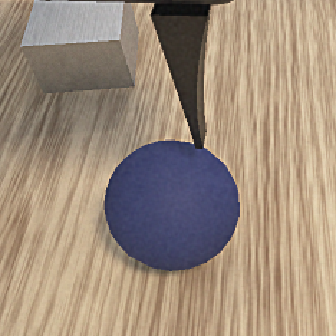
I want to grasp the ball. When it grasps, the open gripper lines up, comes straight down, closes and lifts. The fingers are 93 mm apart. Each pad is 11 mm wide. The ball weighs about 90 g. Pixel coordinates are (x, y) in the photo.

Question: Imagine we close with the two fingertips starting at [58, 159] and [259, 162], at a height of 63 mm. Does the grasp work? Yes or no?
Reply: No
